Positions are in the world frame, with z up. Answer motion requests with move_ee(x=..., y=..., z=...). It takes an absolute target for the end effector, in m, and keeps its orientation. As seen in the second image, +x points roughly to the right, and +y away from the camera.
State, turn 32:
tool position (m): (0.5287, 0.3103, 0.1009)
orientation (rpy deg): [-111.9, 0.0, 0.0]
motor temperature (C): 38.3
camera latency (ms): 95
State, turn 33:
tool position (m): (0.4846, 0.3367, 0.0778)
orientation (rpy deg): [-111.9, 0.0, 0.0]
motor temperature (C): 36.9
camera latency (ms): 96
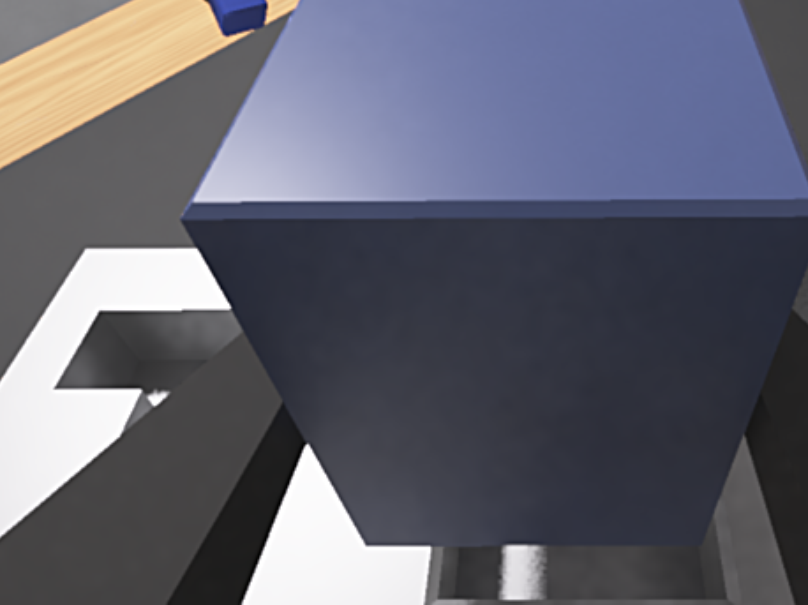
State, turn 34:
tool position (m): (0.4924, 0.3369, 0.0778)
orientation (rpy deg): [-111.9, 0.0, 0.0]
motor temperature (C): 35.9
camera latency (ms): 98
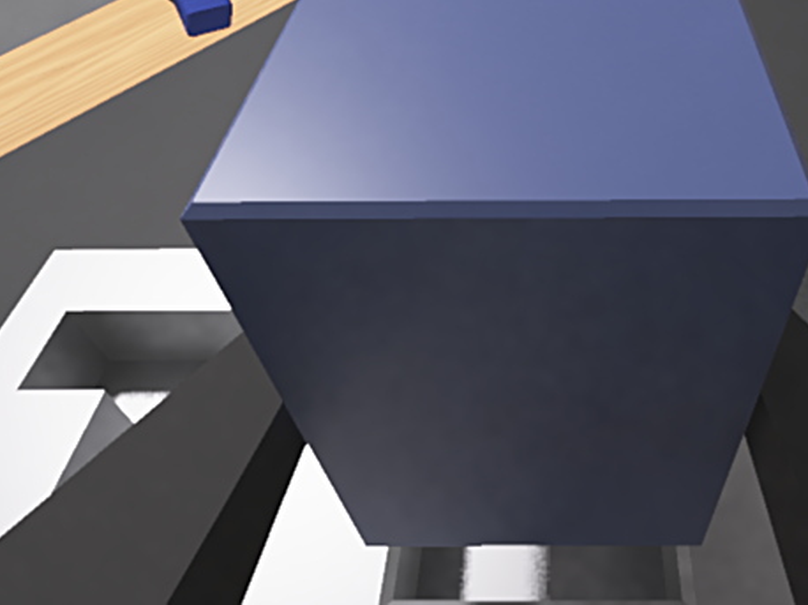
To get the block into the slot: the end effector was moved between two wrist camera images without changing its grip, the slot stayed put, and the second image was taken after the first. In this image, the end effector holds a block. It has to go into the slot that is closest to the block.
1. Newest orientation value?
[-111.9, 0.0, 0.0]
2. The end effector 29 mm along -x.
move_ee(x=0.4634, y=0.3369, z=0.0778)
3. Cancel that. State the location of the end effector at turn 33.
(0.4846, 0.3367, 0.0778)
